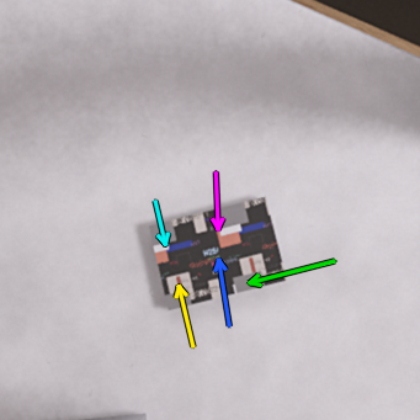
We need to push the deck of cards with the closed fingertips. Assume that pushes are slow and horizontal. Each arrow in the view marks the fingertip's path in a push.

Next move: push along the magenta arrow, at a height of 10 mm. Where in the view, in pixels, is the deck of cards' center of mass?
(218, 253)

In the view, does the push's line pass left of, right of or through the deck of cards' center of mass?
Through it

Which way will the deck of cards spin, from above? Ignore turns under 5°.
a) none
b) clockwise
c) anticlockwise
a
